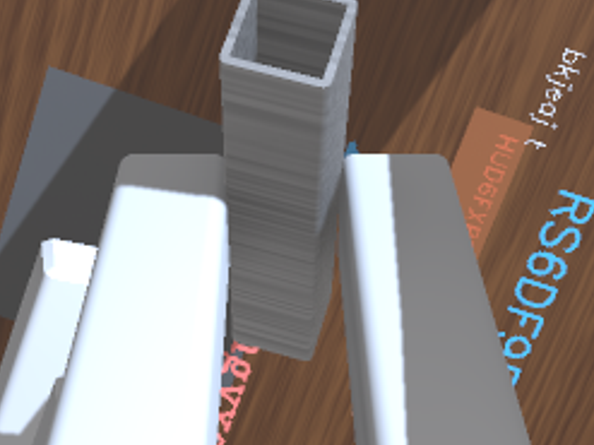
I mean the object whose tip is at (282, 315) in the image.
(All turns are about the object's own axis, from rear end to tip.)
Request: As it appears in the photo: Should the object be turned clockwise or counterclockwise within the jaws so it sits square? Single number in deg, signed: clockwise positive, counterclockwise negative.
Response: -17

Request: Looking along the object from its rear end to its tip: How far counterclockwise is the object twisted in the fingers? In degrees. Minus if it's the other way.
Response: -17

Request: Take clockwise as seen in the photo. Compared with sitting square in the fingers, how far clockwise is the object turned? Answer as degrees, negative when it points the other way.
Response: +17
